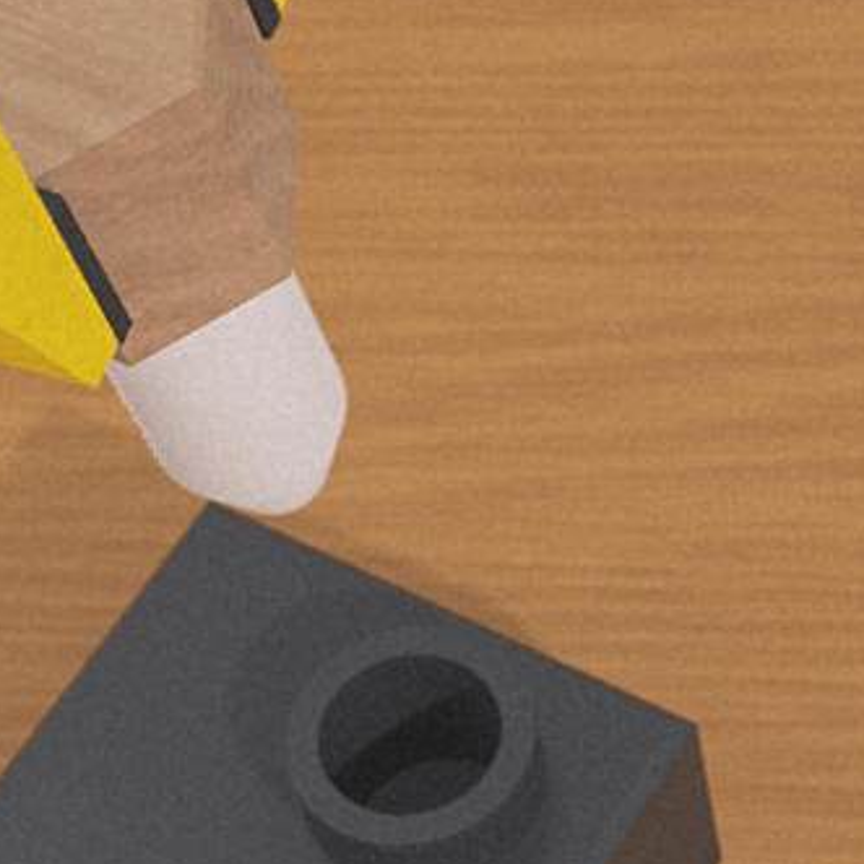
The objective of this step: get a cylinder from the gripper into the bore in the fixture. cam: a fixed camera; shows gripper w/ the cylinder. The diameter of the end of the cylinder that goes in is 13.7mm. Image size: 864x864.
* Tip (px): [277, 468]
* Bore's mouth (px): [409, 733]
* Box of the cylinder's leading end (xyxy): [226, 423, 327, 514]
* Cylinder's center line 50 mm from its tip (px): [63, 61]
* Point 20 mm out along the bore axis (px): [365, 599]
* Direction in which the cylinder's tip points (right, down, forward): [0.10, 0.42, 0.90]
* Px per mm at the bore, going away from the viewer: 10.8
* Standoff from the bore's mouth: 37.2 mm
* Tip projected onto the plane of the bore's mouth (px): [368, 733]

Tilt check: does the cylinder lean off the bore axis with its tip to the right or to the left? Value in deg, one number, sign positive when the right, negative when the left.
4

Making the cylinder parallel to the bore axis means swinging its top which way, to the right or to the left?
Right

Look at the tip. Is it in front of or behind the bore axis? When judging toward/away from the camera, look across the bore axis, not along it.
Behind

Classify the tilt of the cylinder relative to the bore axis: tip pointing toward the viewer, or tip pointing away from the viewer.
Away

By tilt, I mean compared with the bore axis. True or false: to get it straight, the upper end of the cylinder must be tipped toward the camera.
False

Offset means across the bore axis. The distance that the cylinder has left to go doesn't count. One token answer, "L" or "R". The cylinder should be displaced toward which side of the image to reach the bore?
R
